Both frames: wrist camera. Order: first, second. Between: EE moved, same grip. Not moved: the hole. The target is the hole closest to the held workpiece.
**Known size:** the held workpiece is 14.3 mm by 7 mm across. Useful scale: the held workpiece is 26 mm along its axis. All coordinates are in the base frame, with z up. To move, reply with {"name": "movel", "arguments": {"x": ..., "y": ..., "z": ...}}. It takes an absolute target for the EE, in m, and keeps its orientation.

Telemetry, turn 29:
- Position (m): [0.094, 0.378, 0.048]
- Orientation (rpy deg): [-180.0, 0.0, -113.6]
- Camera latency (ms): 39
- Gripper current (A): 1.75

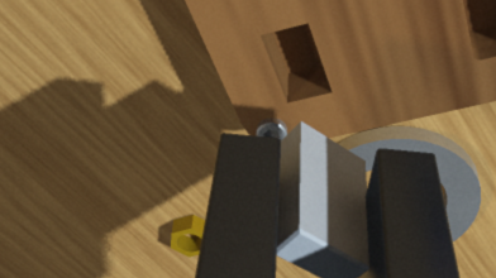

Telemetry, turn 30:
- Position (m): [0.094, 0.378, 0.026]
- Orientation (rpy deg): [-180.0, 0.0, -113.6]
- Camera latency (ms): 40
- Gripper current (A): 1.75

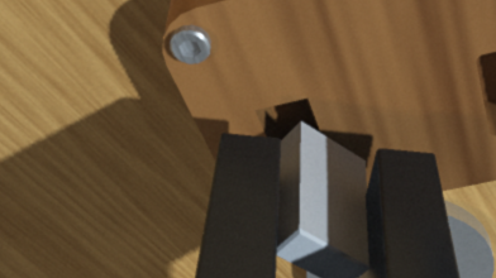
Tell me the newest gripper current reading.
1.75 A

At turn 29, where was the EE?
[0.094, 0.378, 0.048]

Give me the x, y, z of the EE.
[0.094, 0.378, 0.026]

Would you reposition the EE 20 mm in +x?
{"name": "movel", "arguments": {"x": 0.114, "y": 0.378, "z": 0.026}}
